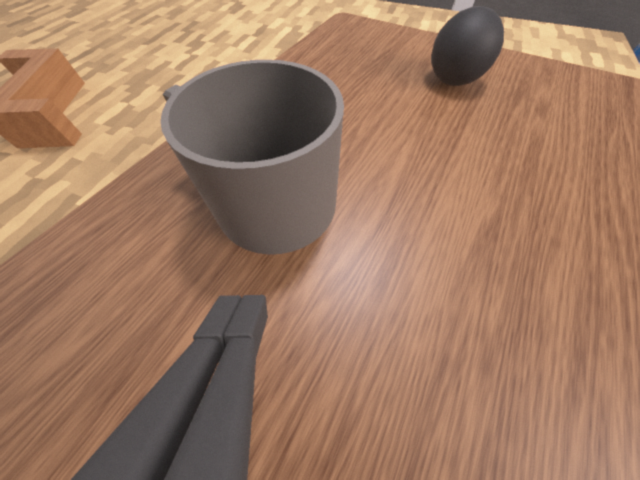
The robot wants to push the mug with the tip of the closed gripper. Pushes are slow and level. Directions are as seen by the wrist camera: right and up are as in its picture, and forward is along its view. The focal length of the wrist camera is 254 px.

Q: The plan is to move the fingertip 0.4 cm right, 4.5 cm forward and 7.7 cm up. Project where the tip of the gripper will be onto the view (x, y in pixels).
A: (276, 142)

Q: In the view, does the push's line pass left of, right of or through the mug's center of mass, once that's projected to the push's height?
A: Right of it

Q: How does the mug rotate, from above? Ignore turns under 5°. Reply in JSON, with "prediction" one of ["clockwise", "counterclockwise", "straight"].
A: {"prediction": "counterclockwise"}

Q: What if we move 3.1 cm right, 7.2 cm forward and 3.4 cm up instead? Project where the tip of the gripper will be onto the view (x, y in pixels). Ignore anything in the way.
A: (325, 224)

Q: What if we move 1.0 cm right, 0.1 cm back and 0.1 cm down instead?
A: (269, 311)

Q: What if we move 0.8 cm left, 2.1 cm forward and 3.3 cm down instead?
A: (239, 369)

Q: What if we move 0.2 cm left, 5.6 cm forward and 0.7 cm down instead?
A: (269, 293)

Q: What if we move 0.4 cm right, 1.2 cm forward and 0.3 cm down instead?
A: (262, 307)

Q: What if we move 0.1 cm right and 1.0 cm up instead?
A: (246, 279)
